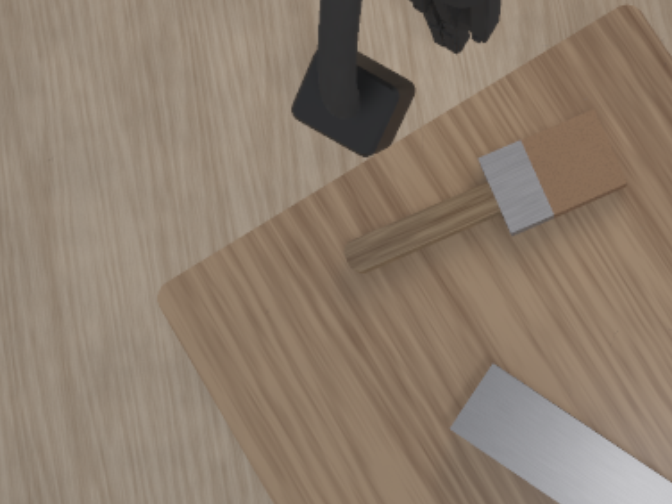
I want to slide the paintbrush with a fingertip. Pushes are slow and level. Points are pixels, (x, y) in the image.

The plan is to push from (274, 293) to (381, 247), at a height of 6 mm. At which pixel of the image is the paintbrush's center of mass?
(504, 193)

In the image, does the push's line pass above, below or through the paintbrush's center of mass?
Through it

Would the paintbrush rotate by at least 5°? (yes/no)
no
